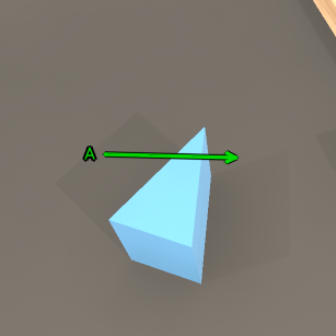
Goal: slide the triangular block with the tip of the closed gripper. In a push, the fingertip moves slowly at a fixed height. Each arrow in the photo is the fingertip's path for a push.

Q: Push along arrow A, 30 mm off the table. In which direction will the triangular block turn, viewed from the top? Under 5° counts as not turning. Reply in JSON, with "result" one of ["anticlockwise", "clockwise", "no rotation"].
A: {"result": "clockwise"}
